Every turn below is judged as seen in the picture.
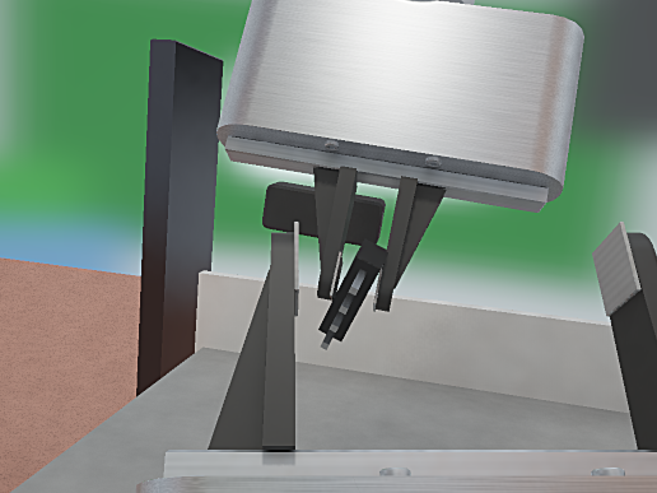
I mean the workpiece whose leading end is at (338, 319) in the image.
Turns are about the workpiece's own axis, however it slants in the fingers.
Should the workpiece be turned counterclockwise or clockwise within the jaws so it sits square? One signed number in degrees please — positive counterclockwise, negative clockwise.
16
